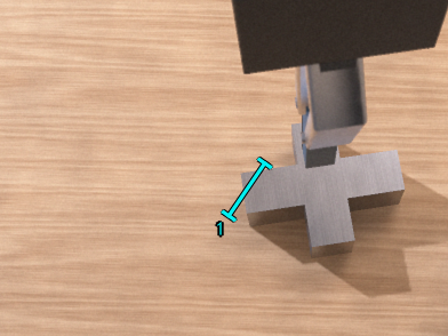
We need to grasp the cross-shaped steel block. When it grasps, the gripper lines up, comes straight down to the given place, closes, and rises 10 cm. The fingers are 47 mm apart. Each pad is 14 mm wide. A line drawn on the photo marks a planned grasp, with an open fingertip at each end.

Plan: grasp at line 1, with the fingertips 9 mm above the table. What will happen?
It slips out as the fingers close.
